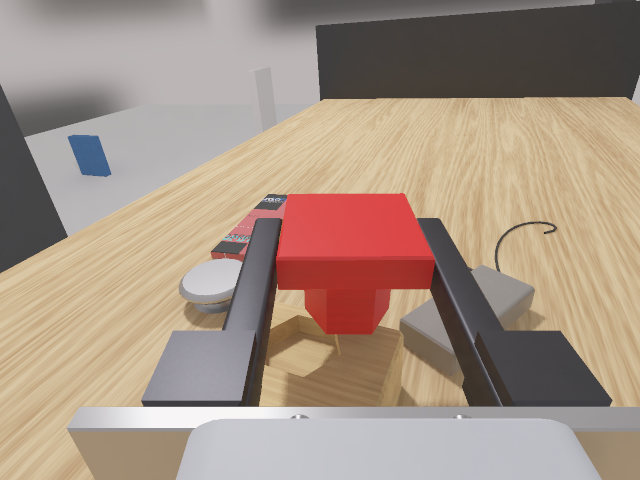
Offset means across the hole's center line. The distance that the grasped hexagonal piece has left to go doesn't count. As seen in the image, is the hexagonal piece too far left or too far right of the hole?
Too far right
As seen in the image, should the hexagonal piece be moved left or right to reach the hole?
Left
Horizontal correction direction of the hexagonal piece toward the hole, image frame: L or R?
L
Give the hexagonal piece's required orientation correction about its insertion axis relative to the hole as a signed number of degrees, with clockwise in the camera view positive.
24°
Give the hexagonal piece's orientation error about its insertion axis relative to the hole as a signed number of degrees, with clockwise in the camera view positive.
-24°
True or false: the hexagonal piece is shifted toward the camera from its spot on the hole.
False
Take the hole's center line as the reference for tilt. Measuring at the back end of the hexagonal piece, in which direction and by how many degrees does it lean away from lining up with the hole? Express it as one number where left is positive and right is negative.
-3°
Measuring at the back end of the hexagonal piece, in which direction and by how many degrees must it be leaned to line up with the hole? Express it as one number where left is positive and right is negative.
+3°
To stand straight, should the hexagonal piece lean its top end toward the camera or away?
away
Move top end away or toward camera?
away
